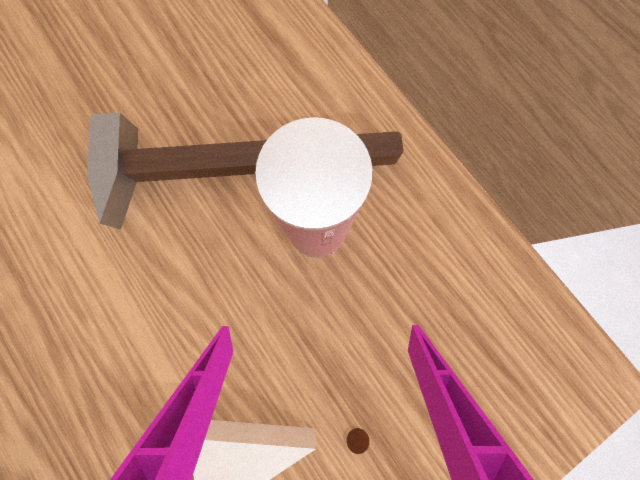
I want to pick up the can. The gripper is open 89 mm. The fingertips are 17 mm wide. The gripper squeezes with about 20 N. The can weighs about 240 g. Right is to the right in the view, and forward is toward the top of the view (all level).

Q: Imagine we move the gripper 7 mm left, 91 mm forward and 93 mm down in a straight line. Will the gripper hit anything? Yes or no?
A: No
